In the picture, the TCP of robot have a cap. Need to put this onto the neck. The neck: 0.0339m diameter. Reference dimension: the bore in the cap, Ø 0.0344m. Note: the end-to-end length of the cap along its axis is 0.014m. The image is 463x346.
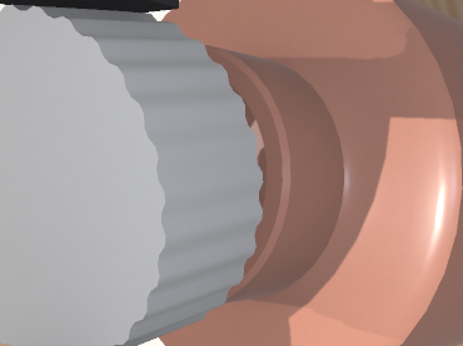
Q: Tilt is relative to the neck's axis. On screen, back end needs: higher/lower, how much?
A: Higher, 9°
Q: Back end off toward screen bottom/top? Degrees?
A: Toward screen bottom, 9°
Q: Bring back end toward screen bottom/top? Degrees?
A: Toward screen top, 9°
